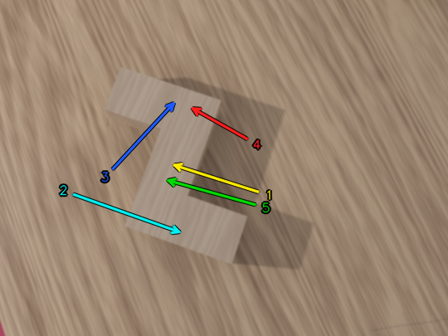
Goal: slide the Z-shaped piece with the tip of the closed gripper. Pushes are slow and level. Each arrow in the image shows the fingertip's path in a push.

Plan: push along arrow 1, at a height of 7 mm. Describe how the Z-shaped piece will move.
It slides along with almost no turn.
